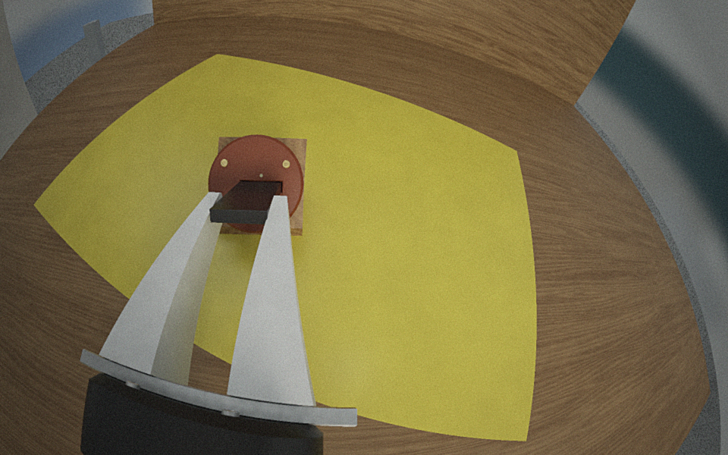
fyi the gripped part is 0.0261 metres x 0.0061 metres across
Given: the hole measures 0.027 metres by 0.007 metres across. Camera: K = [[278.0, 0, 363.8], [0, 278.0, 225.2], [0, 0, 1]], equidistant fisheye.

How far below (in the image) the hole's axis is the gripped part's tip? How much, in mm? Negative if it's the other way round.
0.0

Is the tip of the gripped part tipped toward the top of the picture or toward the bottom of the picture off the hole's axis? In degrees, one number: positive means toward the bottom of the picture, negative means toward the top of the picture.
-9.7

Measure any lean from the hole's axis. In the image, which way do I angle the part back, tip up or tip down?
Tip down

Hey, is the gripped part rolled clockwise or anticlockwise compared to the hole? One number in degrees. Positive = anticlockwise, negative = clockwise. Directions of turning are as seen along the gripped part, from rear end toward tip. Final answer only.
0.0

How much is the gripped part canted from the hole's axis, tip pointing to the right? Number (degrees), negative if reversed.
2.8

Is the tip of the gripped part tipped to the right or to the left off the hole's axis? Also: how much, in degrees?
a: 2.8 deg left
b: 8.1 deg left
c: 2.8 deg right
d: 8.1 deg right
c

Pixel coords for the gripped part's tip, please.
[260, 186]

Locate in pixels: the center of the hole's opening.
[260, 186]

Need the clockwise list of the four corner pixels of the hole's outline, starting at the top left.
[240, 180], [282, 181], [281, 192], [239, 191]

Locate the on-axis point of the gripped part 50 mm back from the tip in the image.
[240, 212]

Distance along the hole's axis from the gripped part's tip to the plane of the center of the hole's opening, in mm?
Unclear when looking along the axis: probably 0 to 6 mm. A side view would settle it.

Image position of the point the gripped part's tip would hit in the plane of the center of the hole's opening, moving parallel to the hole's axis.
[260, 186]

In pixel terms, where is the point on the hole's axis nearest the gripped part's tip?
[260, 186]
